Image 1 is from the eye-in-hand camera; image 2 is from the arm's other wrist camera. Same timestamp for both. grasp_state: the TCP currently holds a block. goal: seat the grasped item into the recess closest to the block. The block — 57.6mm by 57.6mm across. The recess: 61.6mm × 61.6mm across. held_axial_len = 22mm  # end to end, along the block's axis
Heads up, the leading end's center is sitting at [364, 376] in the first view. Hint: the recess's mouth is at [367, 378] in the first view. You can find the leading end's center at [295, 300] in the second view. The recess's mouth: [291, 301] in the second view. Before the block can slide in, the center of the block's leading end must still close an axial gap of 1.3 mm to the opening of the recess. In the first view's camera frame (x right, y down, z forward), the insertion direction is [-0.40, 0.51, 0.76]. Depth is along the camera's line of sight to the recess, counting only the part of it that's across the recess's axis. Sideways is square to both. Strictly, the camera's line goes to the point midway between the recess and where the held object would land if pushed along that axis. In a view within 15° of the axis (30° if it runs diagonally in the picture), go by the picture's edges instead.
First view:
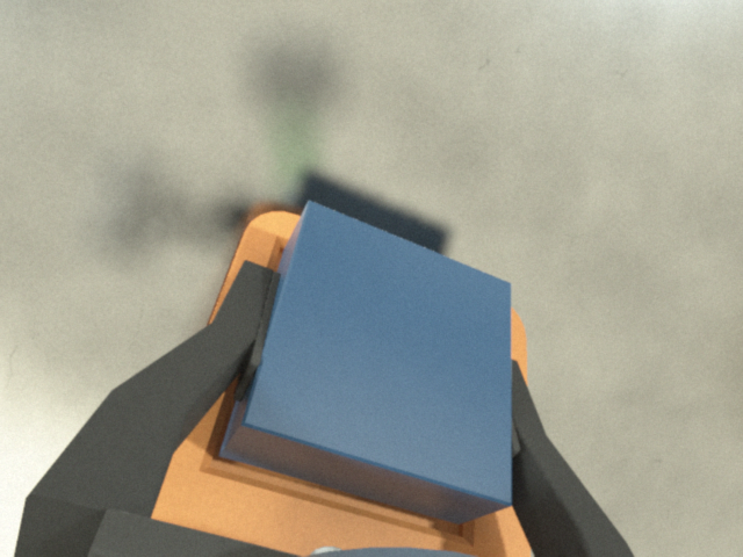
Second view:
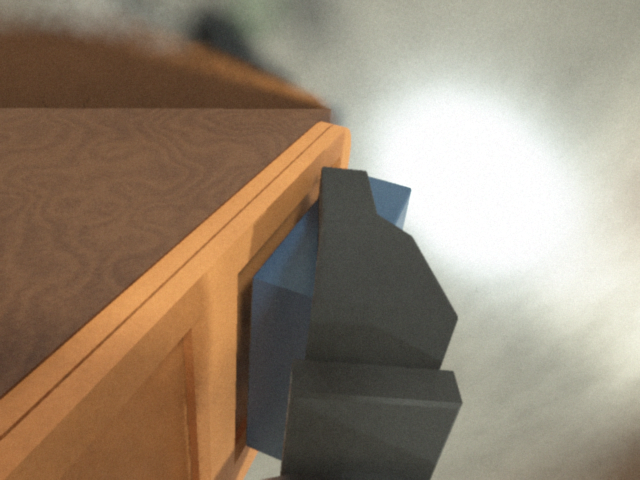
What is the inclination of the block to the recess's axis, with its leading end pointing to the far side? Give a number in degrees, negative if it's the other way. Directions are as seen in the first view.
0

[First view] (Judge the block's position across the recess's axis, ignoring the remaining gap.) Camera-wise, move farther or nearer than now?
Farther

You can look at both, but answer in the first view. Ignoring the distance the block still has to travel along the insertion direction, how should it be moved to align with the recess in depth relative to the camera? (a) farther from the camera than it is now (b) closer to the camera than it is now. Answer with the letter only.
a
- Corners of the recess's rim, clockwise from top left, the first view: [282, 243], [476, 318], [466, 535], [211, 464]
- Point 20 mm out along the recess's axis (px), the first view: [401, 345]
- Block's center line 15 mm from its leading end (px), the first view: [389, 352]
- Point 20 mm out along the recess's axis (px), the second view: [358, 323]
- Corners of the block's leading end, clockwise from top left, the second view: [340, 168], [319, 313], [244, 445], [250, 277]
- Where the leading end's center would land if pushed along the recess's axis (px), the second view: [290, 298]
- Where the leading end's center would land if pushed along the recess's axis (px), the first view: [362, 378]
